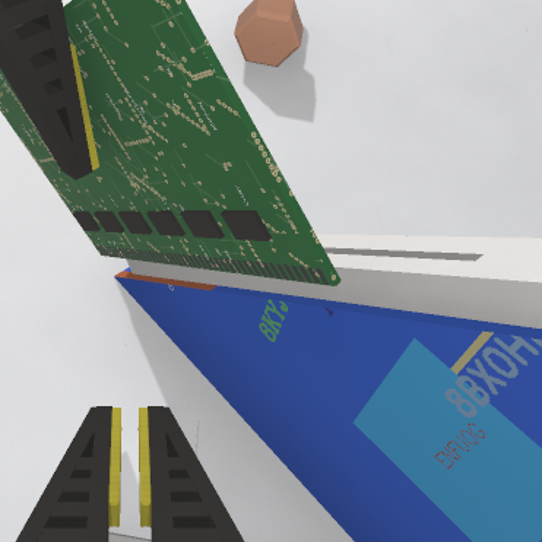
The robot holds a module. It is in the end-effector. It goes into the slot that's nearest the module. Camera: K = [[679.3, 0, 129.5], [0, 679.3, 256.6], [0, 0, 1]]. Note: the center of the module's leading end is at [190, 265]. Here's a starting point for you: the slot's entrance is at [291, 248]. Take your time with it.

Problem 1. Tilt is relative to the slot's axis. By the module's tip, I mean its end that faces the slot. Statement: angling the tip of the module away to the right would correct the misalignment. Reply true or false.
false
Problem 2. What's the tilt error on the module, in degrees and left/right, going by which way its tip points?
9° right
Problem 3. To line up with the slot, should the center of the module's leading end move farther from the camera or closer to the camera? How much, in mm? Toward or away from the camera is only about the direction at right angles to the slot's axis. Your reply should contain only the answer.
4.2 mm farther
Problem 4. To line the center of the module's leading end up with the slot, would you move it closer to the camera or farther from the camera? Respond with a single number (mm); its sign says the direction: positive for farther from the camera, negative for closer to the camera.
+4.2
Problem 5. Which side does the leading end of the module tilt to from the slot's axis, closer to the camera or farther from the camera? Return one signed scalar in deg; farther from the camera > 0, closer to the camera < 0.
+6
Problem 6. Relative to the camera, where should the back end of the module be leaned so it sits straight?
Away from the camera
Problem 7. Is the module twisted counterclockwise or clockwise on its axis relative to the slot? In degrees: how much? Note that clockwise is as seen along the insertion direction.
1° clockwise
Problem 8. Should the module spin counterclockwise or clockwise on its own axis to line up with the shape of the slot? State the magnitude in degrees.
1° counterclockwise
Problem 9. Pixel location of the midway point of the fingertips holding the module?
[104, 157]
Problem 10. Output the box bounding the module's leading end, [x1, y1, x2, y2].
[104, 253, 332, 286]
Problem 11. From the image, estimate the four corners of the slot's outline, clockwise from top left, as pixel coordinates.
[180, 245], [187, 241], [476, 253], [467, 260]
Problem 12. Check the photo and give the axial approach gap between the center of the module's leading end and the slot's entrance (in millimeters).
6.1
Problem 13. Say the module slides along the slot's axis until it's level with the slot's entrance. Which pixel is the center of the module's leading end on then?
[199, 289]
